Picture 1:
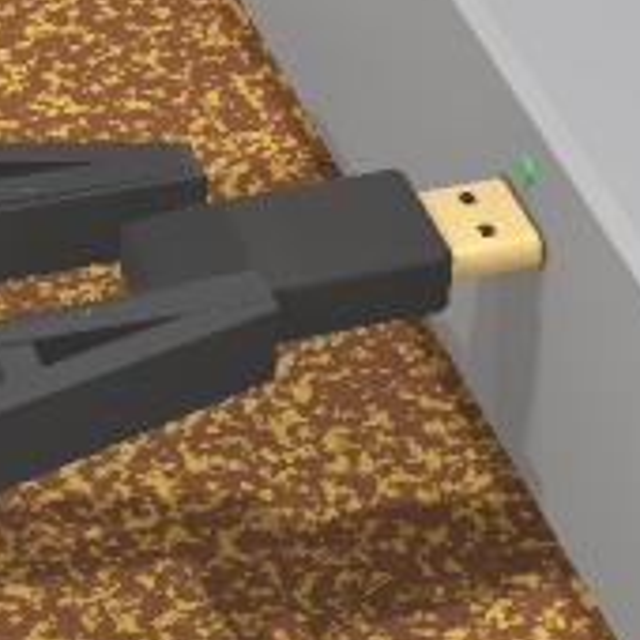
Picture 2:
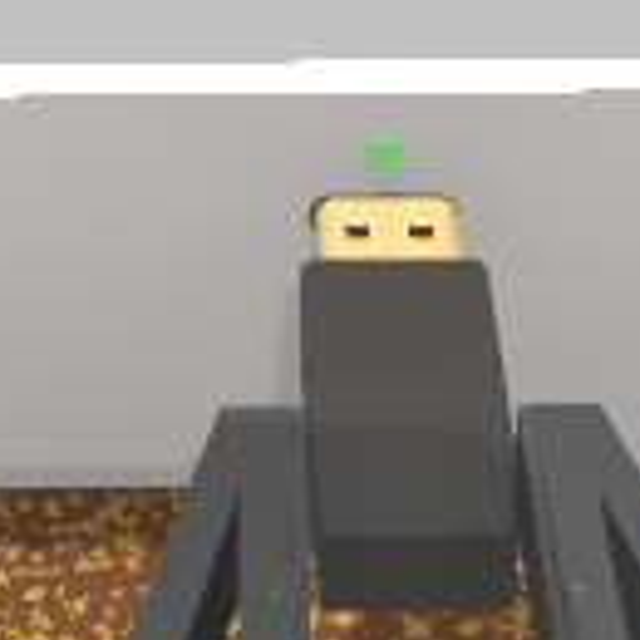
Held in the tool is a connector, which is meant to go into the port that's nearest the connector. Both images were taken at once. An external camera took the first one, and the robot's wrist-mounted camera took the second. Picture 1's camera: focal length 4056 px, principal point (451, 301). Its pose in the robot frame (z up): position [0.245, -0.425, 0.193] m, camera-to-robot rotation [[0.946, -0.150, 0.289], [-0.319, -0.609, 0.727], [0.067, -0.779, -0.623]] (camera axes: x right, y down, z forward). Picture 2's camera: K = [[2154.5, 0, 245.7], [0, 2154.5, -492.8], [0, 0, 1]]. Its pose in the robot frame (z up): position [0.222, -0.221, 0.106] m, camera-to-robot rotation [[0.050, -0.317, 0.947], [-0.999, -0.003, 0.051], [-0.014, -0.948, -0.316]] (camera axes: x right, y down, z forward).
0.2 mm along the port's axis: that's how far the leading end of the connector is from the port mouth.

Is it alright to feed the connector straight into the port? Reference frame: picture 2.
Yes. It's lined up and straight, so push it straight in.
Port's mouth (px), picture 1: (522, 221)
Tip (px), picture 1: (521, 220)
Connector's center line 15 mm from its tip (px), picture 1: (313, 259)
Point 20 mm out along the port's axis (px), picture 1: (243, 272)
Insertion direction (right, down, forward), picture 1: [0.93, -0.18, 0.32]
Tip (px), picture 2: (385, 214)
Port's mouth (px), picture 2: (382, 215)
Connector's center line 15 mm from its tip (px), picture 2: (401, 393)
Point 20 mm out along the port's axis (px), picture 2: (404, 465)
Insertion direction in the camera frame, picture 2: [0.01, -0.32, 0.95]
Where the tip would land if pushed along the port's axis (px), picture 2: (385, 212)
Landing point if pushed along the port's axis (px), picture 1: (523, 220)
